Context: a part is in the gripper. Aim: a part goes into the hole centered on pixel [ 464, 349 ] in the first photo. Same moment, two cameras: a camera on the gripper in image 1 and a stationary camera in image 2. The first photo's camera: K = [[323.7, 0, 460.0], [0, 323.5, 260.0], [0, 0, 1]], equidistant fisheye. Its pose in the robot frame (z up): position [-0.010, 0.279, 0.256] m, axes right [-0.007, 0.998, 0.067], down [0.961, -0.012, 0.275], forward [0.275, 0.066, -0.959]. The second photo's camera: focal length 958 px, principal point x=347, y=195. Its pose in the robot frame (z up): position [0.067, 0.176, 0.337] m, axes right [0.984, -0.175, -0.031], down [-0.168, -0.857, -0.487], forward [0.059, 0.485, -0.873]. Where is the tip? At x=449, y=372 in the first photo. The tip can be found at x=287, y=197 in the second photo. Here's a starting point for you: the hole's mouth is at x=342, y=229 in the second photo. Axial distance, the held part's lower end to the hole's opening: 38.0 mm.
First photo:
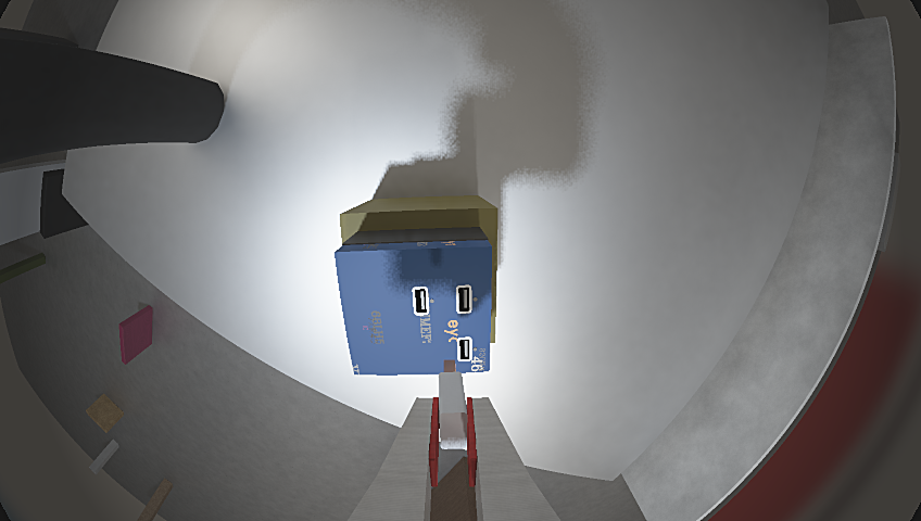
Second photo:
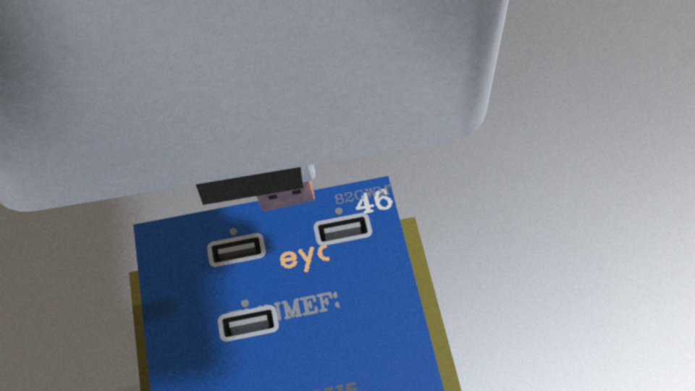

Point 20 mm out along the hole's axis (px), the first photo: x=468, y=371
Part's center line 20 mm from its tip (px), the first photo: x=451, y=401
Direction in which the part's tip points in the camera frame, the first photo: [-0.07, -0.19, 0.98]
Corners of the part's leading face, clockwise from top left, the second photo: x=260, y=194, x=312, y=183, x=315, y=201, x=262, y=212
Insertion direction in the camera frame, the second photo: [0.03, 0.49, 0.87]
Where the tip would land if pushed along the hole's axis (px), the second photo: x=300, y=269
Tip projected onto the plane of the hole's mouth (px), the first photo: x=446, y=328
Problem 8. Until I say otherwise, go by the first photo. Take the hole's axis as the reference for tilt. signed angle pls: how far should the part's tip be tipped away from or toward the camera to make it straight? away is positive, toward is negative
-4.8°
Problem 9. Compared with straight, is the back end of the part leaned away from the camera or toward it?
Toward the camera
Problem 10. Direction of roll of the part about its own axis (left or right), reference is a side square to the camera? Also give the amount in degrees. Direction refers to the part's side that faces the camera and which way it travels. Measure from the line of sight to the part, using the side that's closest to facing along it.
2.7 degrees right
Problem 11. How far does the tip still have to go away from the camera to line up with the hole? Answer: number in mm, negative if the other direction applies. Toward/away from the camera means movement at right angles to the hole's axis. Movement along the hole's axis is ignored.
13.7
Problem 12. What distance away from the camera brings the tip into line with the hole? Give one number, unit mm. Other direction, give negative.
13.7
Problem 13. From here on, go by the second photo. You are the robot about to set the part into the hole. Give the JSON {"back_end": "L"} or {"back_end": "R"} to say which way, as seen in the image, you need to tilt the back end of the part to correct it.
{"back_end": "R"}
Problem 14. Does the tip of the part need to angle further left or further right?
Further left
